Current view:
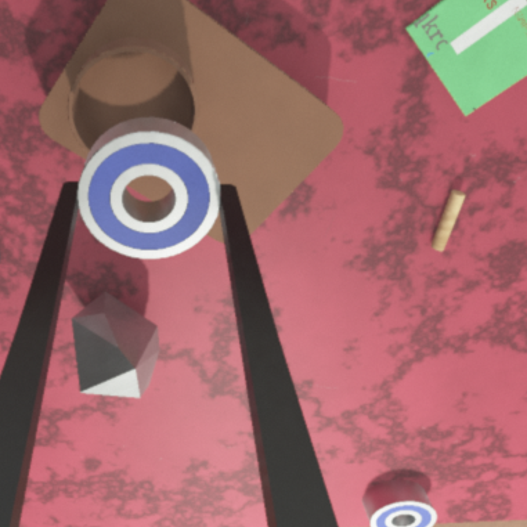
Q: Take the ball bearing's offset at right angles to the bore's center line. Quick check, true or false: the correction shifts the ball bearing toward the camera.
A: True

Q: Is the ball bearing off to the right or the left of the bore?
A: It's off to the right.
